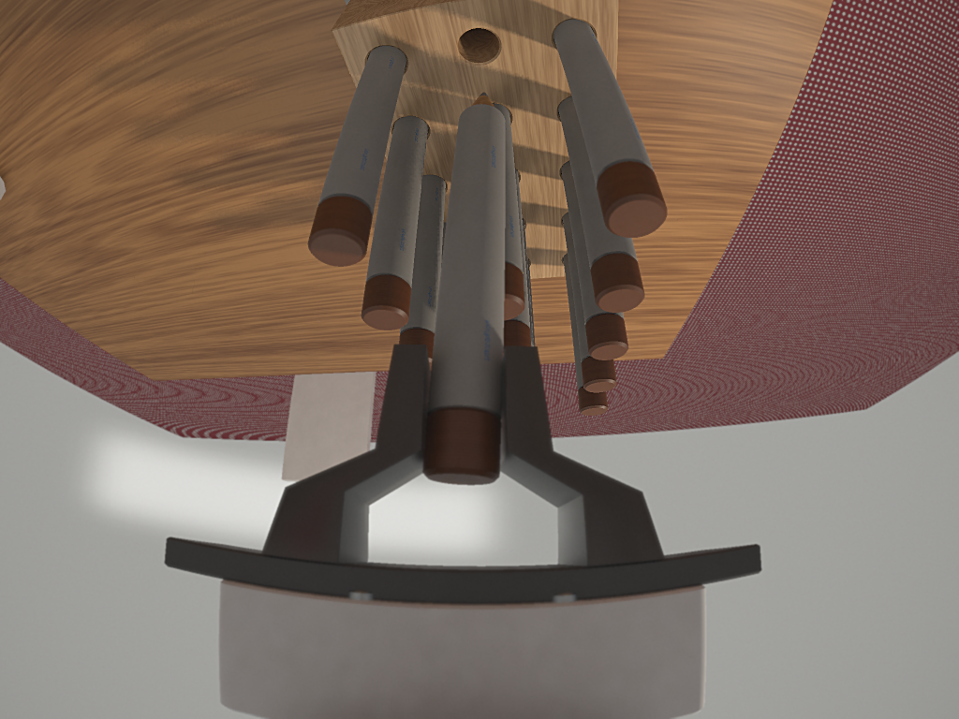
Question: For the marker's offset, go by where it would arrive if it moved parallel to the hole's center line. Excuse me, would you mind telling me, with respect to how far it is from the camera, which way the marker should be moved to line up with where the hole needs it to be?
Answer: Nearer the camera

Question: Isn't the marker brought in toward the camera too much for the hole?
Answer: No

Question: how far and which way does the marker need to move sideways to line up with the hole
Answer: 1.6 mm left

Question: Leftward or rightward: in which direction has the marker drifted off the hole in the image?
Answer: Rightward

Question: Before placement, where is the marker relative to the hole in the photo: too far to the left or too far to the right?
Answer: It's too far to the right.

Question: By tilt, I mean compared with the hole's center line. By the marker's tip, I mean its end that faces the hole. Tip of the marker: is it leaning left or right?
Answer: Right.

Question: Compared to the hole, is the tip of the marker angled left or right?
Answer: Right.

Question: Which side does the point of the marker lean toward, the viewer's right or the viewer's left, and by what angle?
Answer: The viewer's right, 3°
